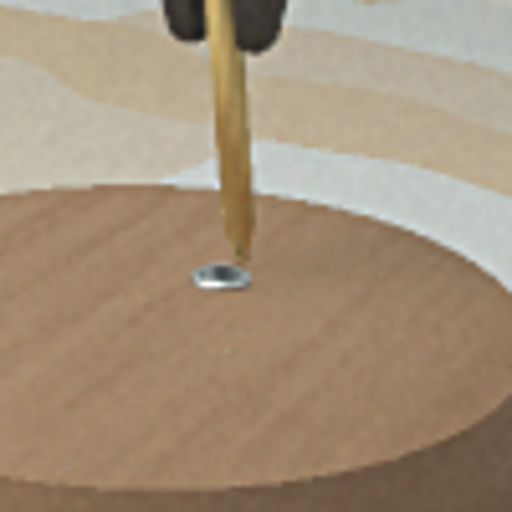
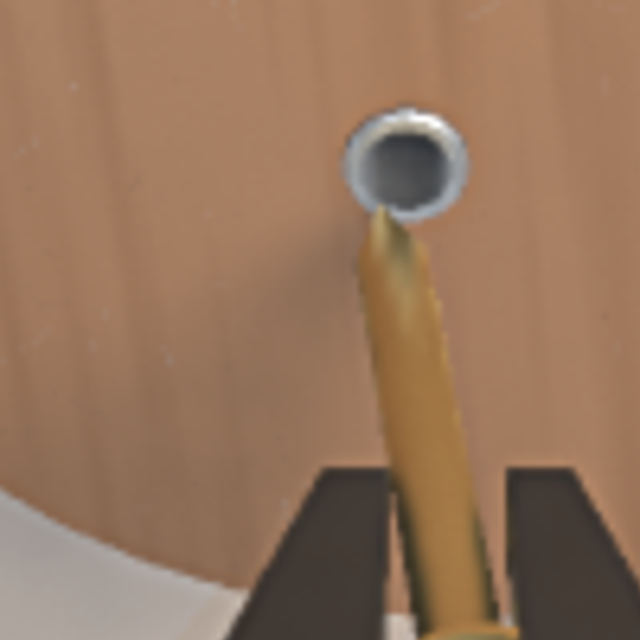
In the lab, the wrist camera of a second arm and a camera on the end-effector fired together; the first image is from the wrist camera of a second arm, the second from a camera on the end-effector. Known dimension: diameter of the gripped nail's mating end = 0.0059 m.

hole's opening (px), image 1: (221, 274)
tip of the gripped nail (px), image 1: (242, 269)
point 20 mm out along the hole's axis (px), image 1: (225, 164)
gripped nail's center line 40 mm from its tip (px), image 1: (226, 45)
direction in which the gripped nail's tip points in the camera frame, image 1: [0.08, 0.91, 0.40]
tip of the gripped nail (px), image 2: (382, 210)
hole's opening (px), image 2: (406, 170)
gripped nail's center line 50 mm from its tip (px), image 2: (446, 563)
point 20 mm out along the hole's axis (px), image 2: (403, 299)
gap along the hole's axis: 0.2 mm
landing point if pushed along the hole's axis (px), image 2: (382, 209)
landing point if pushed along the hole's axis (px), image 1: (242, 270)
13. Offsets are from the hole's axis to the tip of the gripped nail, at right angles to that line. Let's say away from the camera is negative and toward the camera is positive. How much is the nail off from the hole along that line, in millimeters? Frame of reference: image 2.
-3.8 mm
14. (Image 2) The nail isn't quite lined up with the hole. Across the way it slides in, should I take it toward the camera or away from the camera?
toward
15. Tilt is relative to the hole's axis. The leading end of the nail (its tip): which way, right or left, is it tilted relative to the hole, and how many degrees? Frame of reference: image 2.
Left, 6°
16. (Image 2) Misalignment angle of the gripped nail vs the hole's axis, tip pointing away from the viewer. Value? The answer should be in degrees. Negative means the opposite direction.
+1
